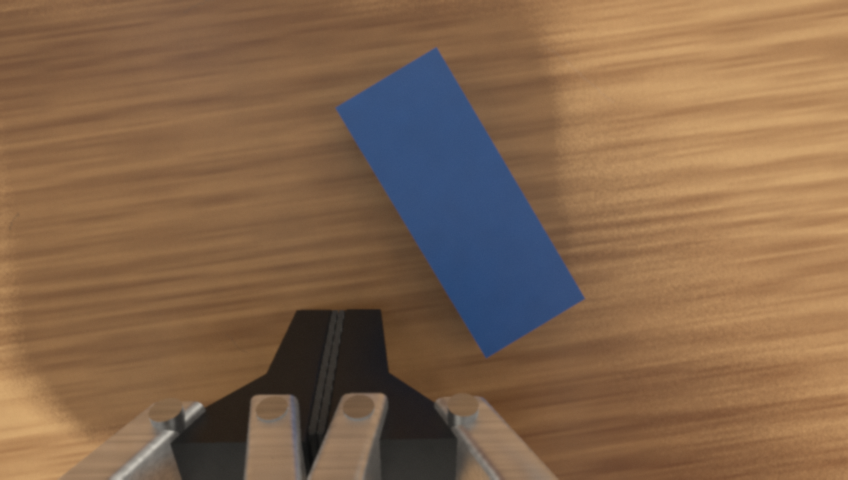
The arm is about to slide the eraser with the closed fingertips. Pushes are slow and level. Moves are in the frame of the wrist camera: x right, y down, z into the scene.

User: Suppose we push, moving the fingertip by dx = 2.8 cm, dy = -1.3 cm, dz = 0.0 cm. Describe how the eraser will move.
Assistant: It slides, and turns counterclockwise by about 35° (seen from above).

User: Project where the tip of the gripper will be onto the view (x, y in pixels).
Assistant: [482, 263]

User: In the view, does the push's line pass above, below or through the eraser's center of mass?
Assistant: Below it
